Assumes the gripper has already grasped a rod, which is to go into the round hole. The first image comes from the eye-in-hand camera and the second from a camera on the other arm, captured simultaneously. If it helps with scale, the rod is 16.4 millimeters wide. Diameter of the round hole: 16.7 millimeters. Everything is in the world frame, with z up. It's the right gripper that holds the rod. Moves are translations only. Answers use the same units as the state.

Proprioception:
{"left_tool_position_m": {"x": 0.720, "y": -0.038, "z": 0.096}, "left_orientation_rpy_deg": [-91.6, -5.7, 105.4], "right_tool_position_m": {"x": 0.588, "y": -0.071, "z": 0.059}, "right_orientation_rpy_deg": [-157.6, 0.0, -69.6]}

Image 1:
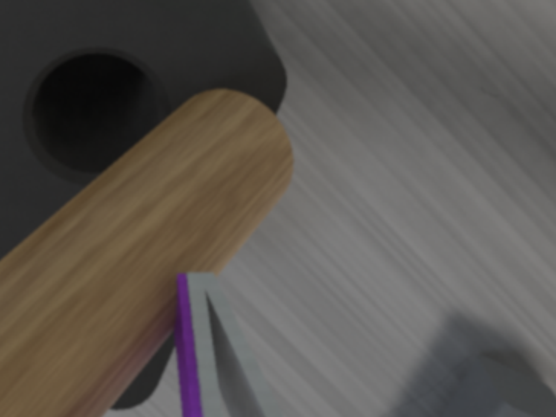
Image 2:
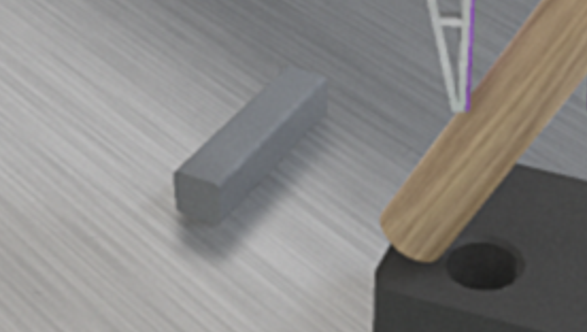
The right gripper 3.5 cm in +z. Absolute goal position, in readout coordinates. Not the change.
{"x": 0.588, "y": -0.071, "z": 0.094}
